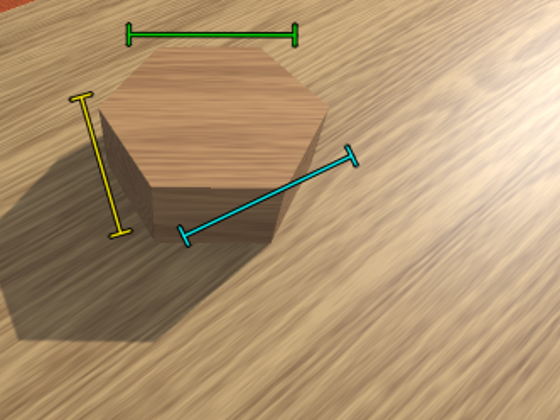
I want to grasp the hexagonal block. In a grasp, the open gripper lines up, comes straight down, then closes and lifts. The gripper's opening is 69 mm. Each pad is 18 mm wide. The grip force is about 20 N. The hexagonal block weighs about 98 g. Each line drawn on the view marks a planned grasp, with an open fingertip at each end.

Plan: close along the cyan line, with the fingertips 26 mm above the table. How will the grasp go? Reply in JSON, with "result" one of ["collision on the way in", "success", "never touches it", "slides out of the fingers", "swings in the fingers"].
{"result": "slides out of the fingers"}
